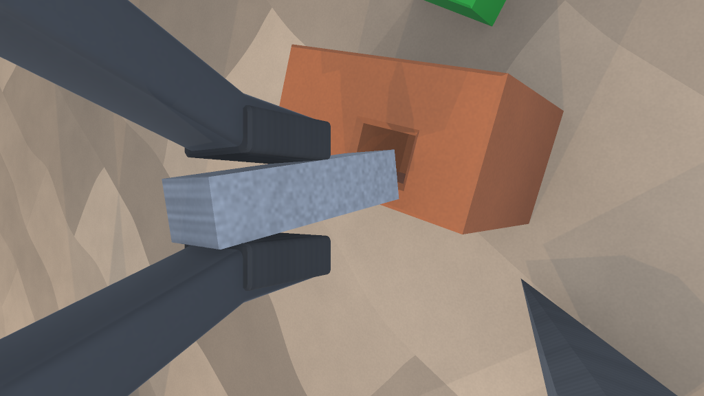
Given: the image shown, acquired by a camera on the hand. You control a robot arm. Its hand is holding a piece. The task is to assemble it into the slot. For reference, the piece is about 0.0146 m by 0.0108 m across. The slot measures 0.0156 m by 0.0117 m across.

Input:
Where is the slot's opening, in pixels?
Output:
[379, 152]
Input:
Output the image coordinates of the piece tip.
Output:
[371, 175]
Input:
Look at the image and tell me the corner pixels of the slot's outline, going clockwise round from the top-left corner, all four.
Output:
[360, 122], [412, 135], [400, 183], [349, 167]
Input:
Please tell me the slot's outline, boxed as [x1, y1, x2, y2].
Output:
[349, 122, 412, 183]
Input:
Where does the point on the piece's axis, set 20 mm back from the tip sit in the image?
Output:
[306, 188]
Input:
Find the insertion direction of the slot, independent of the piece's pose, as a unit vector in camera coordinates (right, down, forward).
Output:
[0.59, 0.00, 0.80]
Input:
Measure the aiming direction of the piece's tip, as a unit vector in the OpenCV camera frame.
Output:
[0.66, -0.16, 0.73]
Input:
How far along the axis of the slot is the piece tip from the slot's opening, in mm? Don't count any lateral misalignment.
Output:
7.8 mm
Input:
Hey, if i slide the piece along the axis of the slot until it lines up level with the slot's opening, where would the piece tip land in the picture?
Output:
[389, 176]
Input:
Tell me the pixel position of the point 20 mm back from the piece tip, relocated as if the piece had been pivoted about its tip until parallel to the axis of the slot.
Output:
[312, 171]
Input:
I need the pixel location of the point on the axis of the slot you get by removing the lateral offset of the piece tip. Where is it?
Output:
[361, 149]
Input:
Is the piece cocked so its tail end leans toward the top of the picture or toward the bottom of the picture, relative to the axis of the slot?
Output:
down
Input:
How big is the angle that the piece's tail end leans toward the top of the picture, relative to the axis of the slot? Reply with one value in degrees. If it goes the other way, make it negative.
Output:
-10
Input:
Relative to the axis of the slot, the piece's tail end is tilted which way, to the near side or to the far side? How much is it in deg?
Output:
far side, 4°
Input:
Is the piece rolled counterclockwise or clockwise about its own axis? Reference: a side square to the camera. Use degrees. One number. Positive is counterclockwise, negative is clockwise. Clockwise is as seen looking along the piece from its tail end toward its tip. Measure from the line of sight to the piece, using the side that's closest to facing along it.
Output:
-7
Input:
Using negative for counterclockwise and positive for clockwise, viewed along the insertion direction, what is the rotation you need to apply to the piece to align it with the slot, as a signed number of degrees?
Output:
+17°
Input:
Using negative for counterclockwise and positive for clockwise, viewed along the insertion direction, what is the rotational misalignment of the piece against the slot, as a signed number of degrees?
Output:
-17°
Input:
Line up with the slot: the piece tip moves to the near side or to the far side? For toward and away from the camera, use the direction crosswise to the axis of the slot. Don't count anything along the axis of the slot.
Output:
far side
